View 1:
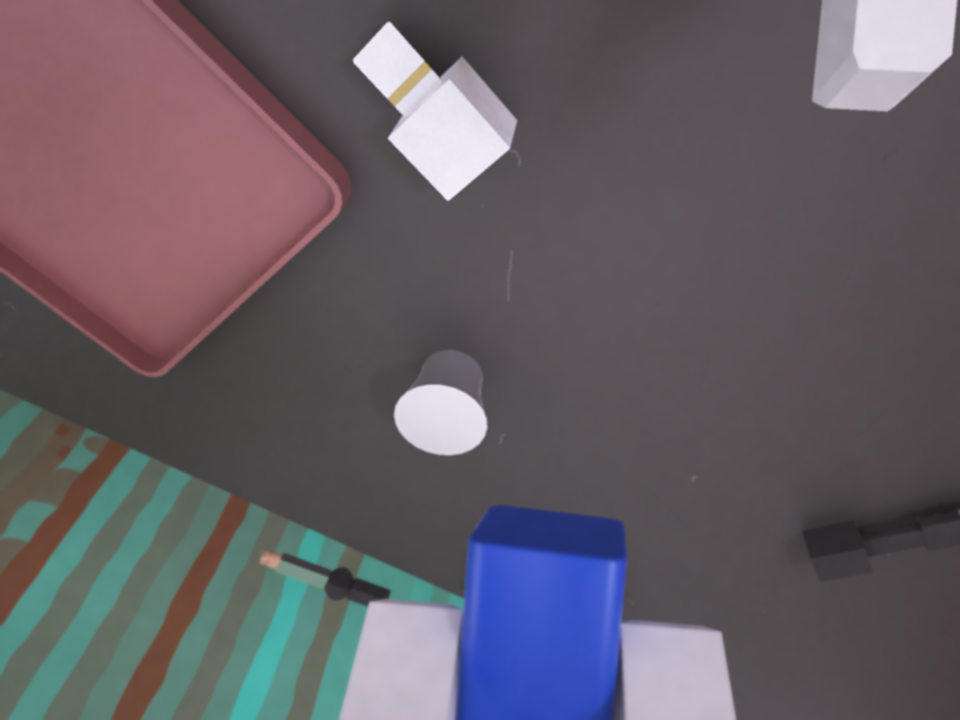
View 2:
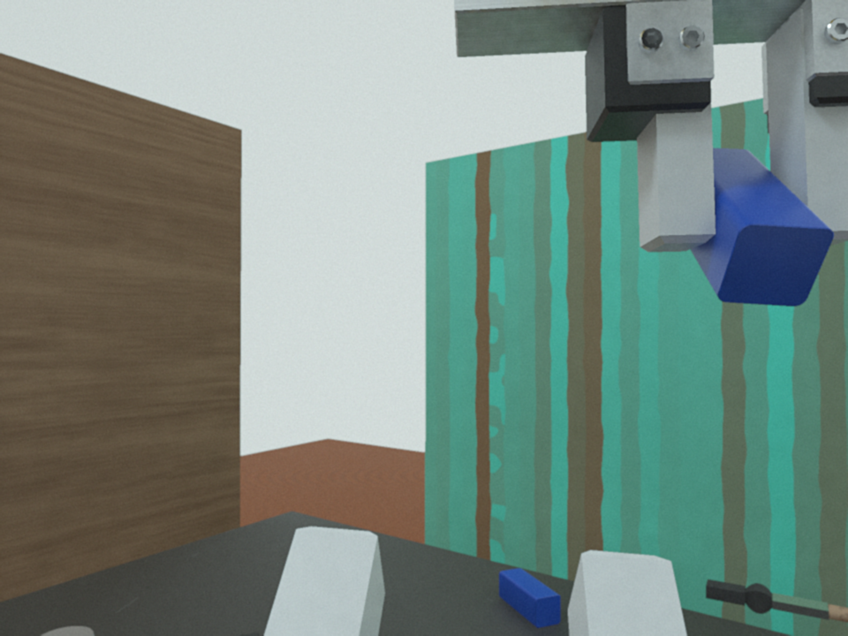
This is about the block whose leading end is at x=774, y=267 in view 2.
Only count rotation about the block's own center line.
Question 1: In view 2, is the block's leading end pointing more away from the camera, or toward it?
toward
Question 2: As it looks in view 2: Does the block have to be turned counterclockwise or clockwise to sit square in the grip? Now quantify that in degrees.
4.4° counterclockwise
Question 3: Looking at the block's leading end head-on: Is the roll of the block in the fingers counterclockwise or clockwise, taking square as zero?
clockwise
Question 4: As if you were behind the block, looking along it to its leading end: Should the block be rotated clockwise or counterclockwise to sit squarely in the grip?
clockwise
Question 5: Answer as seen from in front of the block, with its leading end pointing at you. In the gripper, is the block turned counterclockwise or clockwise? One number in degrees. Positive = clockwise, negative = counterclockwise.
4.4
